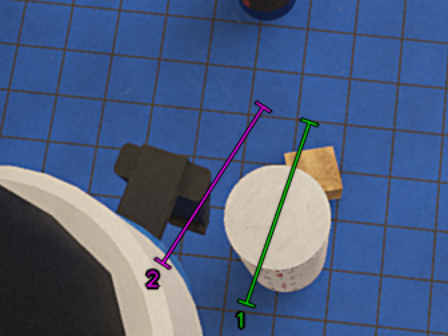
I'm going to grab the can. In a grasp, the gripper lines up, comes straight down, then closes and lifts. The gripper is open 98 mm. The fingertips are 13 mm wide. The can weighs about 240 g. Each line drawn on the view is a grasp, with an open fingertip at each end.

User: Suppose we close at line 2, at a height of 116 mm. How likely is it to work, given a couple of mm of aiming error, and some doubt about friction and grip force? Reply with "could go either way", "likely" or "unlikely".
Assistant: unlikely
